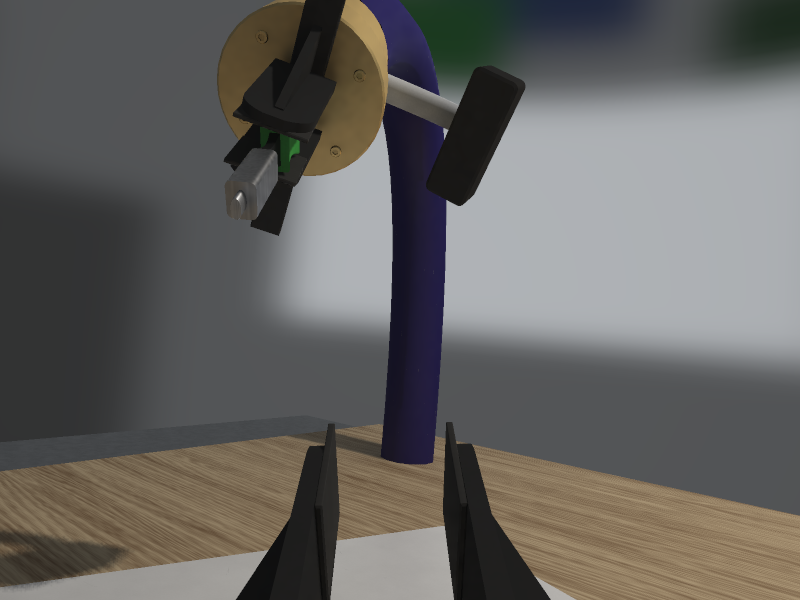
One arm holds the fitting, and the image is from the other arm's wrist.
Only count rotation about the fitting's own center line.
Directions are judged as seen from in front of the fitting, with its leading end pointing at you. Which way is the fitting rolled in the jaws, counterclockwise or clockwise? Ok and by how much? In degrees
Counterclockwise, 15.1°

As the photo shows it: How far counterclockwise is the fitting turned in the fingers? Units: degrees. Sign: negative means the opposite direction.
15.1

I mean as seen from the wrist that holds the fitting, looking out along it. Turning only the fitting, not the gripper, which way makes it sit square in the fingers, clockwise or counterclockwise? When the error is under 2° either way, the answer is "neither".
Counterclockwise
